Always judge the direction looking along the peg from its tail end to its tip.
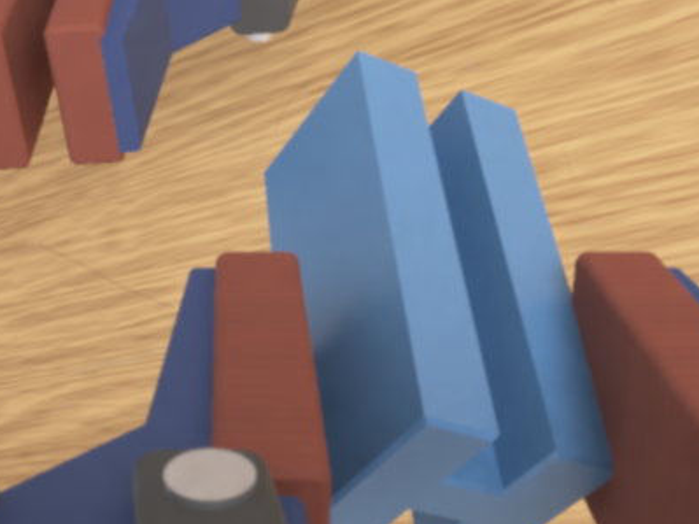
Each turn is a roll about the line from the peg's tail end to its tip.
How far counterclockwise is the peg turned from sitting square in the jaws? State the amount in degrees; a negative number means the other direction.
-27
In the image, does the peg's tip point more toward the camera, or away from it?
away
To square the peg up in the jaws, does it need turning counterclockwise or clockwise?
counterclockwise
